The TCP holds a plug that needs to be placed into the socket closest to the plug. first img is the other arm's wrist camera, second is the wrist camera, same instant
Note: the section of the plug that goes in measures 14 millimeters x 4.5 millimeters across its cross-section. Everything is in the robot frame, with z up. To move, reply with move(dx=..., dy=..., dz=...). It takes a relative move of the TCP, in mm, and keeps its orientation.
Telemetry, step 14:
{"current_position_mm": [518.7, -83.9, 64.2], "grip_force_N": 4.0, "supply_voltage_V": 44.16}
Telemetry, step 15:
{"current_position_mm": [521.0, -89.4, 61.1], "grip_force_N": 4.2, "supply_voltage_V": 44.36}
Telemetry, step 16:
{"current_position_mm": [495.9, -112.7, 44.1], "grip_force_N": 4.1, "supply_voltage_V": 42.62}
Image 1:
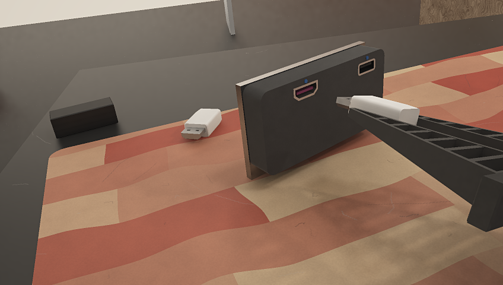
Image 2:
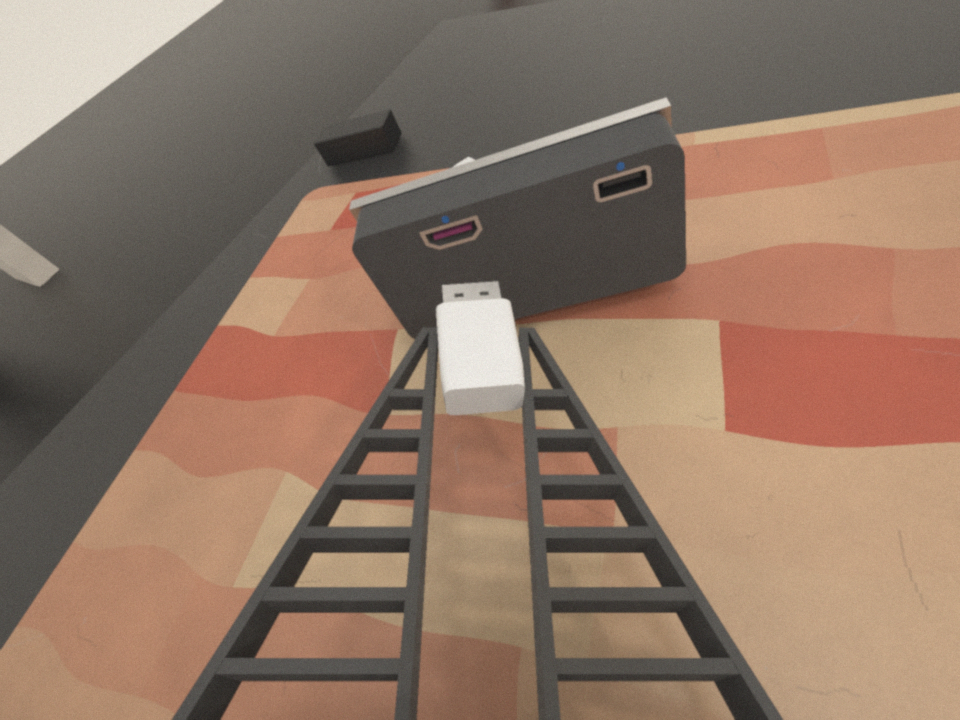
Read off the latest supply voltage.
42.62 V
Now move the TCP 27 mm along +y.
move(dx=0.0, dy=27.0, dz=0.0)
